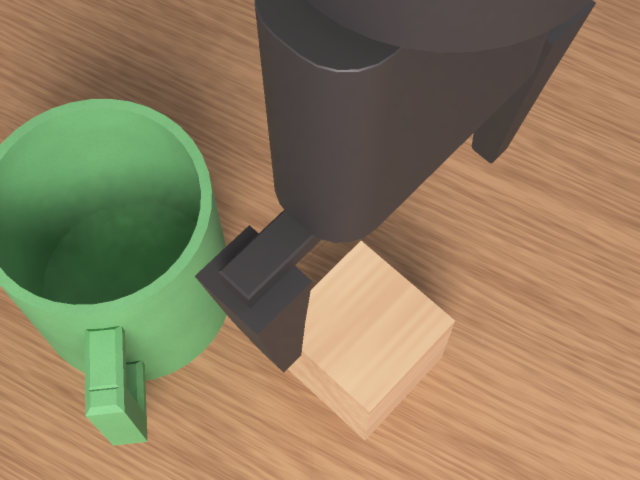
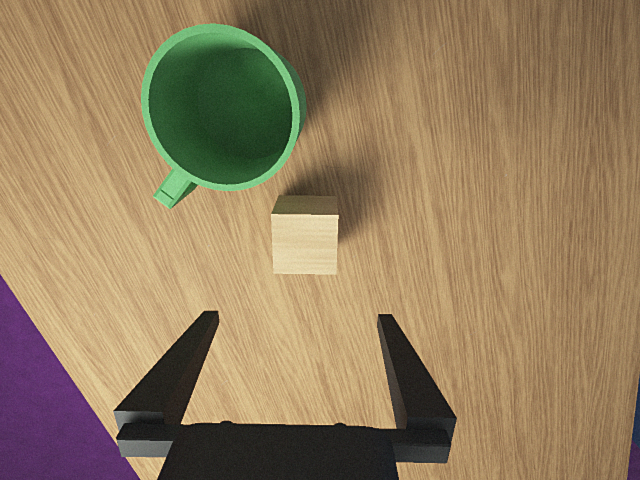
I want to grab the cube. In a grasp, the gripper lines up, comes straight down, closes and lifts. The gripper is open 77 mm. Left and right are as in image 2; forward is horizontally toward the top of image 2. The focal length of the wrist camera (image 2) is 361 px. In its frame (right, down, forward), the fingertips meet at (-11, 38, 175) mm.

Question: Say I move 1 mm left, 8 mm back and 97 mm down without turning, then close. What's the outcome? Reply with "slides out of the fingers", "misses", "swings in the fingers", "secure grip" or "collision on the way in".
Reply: secure grip

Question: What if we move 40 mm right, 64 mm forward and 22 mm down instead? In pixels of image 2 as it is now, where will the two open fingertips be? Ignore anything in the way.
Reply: (301, 175) and (465, 178)

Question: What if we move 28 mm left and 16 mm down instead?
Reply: (173, 297) and (319, 300)

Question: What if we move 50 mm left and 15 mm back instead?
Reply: (122, 339) and (276, 343)

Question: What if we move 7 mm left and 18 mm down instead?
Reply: (214, 296) and (359, 299)
